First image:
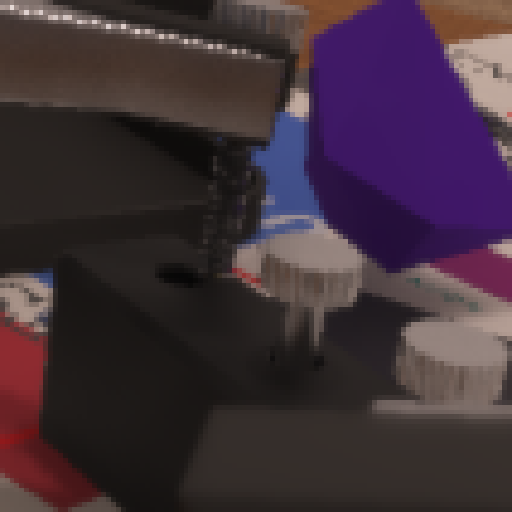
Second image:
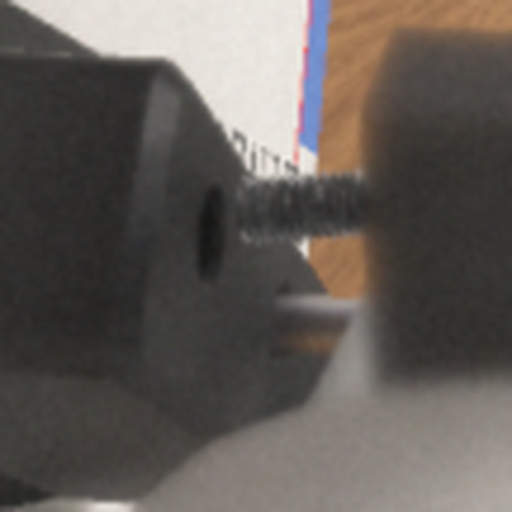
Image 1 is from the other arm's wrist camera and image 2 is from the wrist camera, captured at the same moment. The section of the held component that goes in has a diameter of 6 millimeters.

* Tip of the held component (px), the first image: [214, 273]
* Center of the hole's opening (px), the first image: [180, 274]
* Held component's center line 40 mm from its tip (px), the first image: [259, 15]
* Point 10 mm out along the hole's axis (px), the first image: [188, 215]
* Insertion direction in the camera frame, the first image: [-0.16, 0.87, 0.47]
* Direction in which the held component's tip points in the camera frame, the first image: [-0.18, 0.92, 0.35]
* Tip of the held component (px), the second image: [245, 210]
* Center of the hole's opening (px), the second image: [211, 235]
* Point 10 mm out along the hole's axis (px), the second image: [328, 243]
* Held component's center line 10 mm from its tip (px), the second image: [357, 203]
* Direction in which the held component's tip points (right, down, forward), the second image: [-0.98, 0.07, 0.16]
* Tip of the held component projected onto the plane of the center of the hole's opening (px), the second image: [229, 209]
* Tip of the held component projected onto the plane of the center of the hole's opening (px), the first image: [213, 282]
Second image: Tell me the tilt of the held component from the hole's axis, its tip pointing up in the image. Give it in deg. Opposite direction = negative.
-7
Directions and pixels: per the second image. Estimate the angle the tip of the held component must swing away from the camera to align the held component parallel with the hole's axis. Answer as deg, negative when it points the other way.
-3
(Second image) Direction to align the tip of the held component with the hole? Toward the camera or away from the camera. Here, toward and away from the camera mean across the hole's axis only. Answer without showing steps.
Toward
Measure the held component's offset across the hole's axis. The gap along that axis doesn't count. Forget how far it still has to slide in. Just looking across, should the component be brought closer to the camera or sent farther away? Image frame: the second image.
closer
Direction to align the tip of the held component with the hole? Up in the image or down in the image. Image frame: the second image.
Down
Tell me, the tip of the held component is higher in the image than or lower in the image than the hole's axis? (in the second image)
Higher
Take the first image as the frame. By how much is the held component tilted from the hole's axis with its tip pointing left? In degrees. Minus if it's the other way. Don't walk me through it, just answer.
1
